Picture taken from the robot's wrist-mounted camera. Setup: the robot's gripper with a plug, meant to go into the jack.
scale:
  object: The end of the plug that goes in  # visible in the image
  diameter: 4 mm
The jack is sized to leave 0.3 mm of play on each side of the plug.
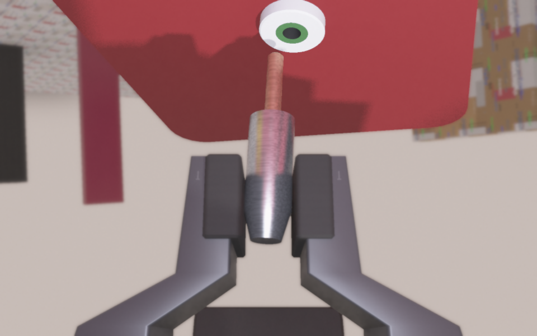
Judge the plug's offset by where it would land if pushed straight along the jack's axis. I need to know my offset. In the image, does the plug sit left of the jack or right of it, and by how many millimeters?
Left of it, 3.6 mm
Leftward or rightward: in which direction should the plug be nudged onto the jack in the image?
Rightward
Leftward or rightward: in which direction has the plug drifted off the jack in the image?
Leftward
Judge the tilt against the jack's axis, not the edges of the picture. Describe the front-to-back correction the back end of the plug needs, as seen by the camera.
Leaning toward the camera
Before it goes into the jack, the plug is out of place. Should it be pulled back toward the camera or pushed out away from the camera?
Pulled back
